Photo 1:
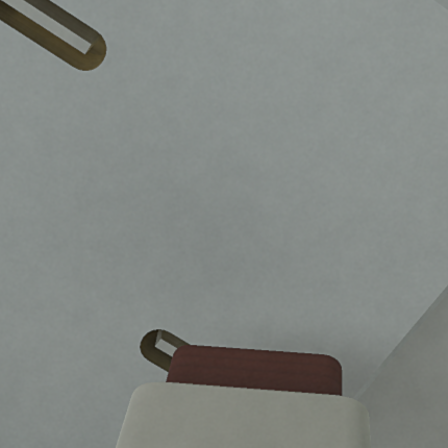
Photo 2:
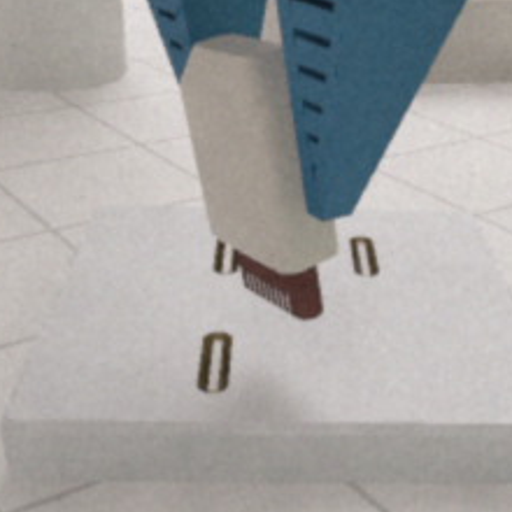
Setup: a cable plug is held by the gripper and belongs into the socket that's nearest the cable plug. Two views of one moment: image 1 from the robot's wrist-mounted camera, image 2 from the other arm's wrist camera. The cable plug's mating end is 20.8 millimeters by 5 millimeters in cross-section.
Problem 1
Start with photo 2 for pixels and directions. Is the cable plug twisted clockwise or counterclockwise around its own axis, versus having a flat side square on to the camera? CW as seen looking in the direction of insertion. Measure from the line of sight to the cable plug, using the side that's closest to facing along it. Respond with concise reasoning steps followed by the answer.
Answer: Across its tip, its midline runs from (270, 303) to (294, 293)
Square to the camera, that would run from (268, 301) to (296, 295)
So it's rolled about 29° counterclockwise
So: counterclockwise
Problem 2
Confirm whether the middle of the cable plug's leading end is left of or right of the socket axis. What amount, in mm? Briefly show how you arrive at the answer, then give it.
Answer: Tip at (282, 298), socket at (215, 360)
Gap along the axis ≈ 12.6 mm
Pushed straight in, it lands at (281, 362)
Its miss has a component of 66.3 px right
Scale that way ≈ 5.64 px/mm
Offset = 66.3 / 5.64 = 11.8 mm
So: right, 11.8 mm
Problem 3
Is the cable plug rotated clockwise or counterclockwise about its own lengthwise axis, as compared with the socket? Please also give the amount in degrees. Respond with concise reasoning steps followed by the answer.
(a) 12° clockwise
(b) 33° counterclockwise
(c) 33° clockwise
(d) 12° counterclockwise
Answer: Across its tip, its midline runs from (270, 303) to (294, 293)
Matched to the socket, that would run from (268, 300) to (297, 296)
So it's rolled about 33° counterclockwise
So: b
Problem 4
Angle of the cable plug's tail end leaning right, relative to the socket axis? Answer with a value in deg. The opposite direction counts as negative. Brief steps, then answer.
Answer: Tip at (282, 298)
30 mm back along its center line: (251, 123)
If it were straight, that would be at (284, 120)
The difference has a component of 33.4 px left
At about 6.61 px/mm, that's 33.4 / 6.61 = 5.1 mm
Its tail end leans asin(5.1 / 30) = 10° that way, so its tip points right
So: -10
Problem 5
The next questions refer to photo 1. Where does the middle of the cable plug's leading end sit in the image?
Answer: (256, 364)
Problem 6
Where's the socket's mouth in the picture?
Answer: (207, 375)
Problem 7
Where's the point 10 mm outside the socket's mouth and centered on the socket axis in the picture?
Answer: (203, 418)
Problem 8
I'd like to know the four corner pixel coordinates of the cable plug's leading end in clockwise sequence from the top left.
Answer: (173, 342), (342, 354), (339, 386), (174, 373)
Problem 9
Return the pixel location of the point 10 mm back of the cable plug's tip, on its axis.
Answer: (249, 423)
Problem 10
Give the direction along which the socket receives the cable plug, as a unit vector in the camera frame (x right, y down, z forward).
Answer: [0.01, -0.32, 0.95]
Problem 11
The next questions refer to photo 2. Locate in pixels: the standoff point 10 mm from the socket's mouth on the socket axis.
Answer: (213, 310)
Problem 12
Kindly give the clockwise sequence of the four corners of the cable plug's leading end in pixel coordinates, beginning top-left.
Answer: (239, 285), (262, 275), (329, 312), (304, 324)
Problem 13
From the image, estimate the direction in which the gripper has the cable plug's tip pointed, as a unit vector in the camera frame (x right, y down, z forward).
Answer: [0.14, 0.81, 0.57]
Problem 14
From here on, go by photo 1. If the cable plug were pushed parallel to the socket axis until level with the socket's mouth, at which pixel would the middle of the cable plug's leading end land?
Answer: (256, 314)
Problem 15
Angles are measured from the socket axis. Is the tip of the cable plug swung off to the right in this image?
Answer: Yes.
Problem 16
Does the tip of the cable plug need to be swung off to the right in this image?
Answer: No.
